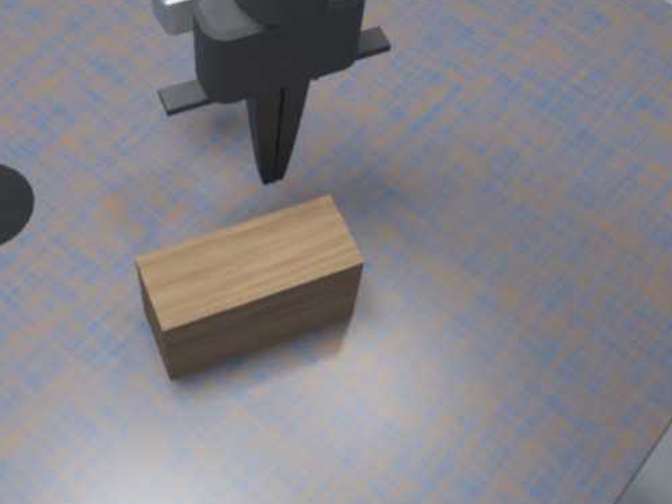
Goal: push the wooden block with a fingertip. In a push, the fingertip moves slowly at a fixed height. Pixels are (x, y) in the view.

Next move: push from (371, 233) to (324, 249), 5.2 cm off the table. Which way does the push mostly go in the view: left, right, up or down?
left

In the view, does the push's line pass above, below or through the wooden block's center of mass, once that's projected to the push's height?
Through it

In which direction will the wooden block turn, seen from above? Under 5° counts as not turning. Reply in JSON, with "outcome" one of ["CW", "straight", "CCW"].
{"outcome": "straight"}
